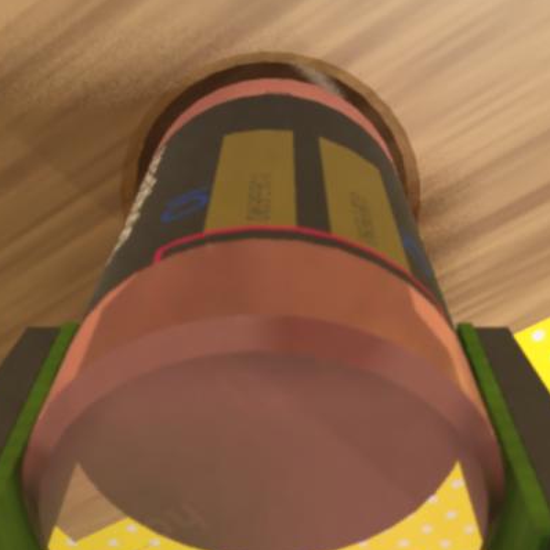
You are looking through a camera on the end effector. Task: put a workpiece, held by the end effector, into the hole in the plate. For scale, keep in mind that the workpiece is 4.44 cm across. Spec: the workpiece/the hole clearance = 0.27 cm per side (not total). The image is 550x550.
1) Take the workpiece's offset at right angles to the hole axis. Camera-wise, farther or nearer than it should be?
Nearer

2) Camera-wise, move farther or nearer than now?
Farther

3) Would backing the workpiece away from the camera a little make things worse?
No
